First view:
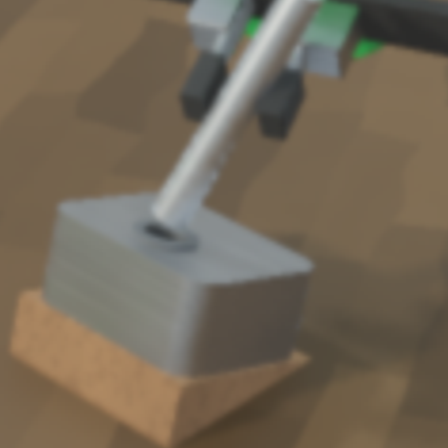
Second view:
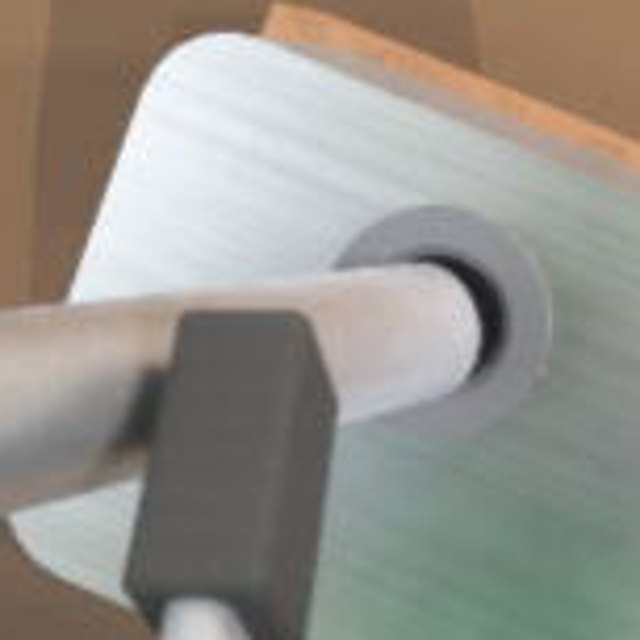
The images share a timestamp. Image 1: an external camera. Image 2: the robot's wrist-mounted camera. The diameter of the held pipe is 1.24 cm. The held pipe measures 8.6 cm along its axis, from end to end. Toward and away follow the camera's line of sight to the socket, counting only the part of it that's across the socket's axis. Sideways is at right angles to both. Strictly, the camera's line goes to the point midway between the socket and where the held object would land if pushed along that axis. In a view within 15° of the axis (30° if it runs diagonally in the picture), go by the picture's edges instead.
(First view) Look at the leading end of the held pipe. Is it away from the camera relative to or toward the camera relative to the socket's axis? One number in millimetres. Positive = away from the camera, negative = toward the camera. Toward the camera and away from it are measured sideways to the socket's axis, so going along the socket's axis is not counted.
0.0

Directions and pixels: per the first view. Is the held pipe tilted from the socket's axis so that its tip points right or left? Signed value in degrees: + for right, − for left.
-18

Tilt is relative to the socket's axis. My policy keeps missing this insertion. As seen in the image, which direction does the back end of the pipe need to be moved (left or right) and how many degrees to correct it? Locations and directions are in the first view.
Left, 18 degrees

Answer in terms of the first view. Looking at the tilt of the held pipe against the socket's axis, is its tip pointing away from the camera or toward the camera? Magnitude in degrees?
Away, 8 deg

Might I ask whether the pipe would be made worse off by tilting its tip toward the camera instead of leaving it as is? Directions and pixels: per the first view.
No

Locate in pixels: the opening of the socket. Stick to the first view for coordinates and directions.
(166, 232)

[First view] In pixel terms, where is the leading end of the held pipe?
(169, 216)

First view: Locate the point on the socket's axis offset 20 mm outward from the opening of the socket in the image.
(178, 172)

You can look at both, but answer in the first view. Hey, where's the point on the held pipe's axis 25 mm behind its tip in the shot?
(208, 153)

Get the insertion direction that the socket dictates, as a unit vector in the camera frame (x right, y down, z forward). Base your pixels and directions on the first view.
[-0.21, 0.93, 0.30]

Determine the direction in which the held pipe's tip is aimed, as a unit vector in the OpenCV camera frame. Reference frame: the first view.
[-0.49, 0.77, 0.40]

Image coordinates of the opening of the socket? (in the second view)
(433, 323)

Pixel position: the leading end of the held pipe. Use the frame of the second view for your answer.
(419, 331)

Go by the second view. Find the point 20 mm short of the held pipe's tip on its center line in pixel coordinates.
(278, 358)

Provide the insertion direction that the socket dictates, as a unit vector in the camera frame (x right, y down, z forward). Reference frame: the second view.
[0.09, -0.09, 0.99]

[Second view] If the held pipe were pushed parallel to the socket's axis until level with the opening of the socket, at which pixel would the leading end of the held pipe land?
(433, 323)

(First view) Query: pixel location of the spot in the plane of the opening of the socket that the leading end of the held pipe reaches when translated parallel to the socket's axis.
(166, 232)
